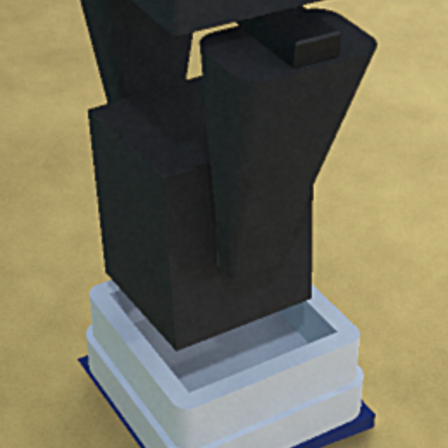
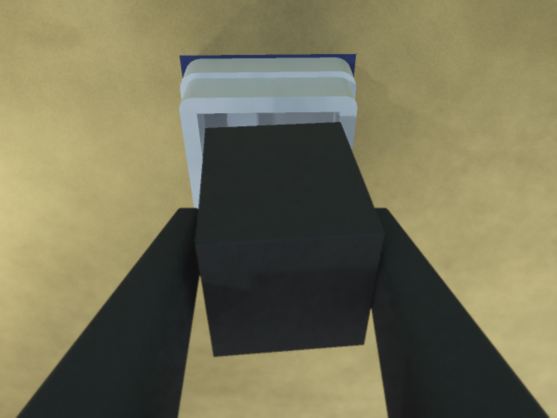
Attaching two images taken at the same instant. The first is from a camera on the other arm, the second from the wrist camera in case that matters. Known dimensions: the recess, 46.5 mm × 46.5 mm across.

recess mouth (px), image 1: (220, 312)
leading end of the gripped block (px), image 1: (205, 286)
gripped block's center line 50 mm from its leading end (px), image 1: (197, 124)
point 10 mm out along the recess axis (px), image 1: (220, 284)
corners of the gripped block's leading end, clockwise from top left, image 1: (105, 273), (231, 228), (311, 299), (176, 352)
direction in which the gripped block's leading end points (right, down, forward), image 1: [0.07, 0.82, 0.56]
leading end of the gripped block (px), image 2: (274, 179)
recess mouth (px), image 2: (269, 172)
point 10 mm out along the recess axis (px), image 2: (270, 188)
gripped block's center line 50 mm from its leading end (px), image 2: (289, 296)
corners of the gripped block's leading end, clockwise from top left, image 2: (205, 127), (340, 121), (331, 223), (217, 230)
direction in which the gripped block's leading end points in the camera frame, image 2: [-0.09, -0.61, 0.78]
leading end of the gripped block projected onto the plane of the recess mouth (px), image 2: (274, 163)
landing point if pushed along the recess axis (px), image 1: (206, 313)

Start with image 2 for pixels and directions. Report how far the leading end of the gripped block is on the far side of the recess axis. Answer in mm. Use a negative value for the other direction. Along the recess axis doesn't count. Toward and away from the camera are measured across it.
-4

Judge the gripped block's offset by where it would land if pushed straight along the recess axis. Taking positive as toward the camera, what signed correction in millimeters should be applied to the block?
-4 mm

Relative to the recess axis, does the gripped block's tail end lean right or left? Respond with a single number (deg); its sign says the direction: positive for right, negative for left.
4

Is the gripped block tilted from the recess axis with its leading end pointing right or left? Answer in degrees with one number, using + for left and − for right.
4

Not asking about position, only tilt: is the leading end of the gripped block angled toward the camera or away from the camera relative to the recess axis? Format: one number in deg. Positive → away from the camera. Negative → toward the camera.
0

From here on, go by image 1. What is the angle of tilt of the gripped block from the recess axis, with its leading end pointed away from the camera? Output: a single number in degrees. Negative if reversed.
-3

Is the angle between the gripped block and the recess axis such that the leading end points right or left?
right

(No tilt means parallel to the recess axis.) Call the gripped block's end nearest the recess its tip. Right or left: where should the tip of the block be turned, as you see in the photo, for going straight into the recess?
left
